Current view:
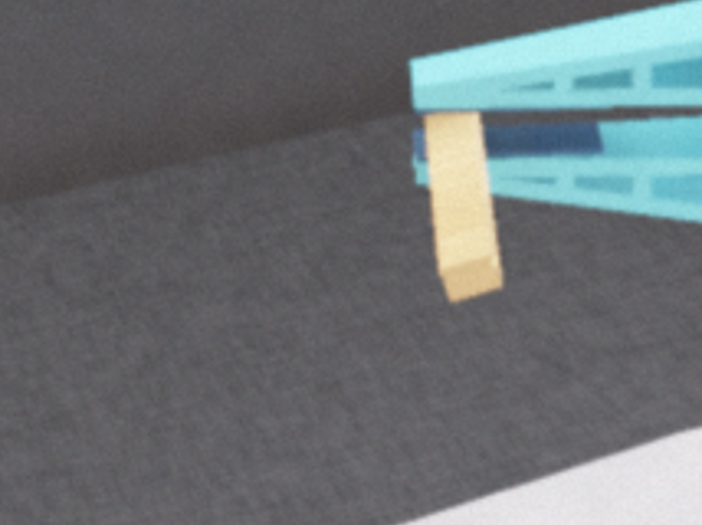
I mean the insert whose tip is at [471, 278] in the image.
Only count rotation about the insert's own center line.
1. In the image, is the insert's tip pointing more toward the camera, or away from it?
toward
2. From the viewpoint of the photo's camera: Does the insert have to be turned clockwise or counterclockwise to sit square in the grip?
clockwise
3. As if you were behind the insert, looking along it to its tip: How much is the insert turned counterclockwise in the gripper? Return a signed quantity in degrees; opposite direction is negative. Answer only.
-15
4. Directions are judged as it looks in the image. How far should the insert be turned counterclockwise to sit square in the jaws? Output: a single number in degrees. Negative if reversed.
-15
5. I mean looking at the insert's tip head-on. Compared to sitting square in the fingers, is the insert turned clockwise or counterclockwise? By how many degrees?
counterclockwise, 15 degrees
